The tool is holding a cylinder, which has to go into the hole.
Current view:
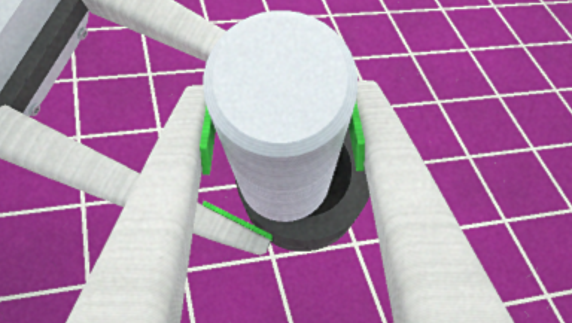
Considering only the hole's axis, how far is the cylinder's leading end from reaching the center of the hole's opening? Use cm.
Hard to tell when looking along the axis: probably 0 to 0.6 cm. A side view would settle it.
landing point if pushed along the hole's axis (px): (284, 176)
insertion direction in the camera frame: [0.04, 0.35, 0.94]
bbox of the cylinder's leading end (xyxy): [245, 138, 323, 215]
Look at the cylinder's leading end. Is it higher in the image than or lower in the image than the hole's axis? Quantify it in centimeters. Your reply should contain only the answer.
lower, 0.2 cm
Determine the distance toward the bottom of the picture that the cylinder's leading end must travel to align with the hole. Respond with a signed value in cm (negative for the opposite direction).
-0.2
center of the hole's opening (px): (304, 168)
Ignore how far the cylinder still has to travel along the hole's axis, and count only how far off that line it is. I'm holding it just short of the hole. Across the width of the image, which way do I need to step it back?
To the right.
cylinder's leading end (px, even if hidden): (284, 175)
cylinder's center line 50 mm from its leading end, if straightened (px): (282, 134)
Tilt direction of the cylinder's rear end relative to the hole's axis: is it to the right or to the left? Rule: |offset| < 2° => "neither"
neither
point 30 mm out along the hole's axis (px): (306, 145)
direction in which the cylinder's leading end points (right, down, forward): [0.04, 0.35, 0.94]
